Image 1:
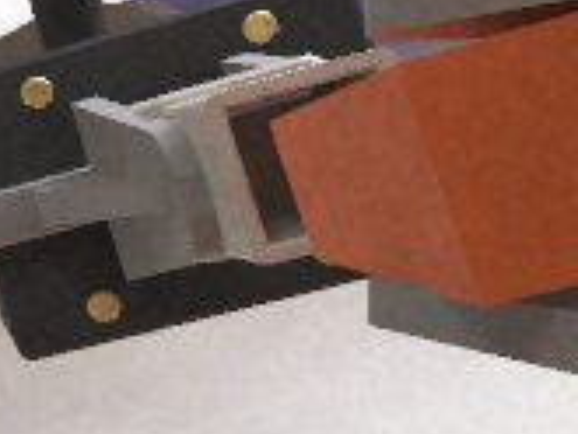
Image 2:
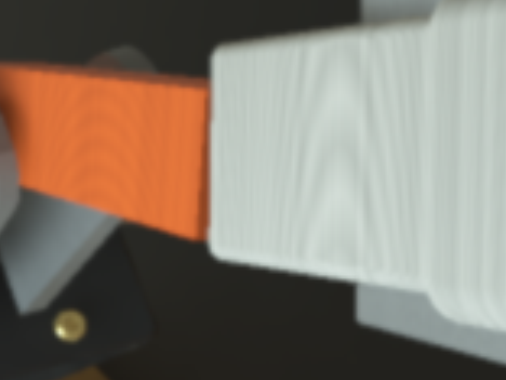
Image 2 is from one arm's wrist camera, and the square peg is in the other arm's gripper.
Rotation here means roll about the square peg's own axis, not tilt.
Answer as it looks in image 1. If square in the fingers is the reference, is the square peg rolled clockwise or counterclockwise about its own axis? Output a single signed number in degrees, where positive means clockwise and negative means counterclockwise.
-16.3
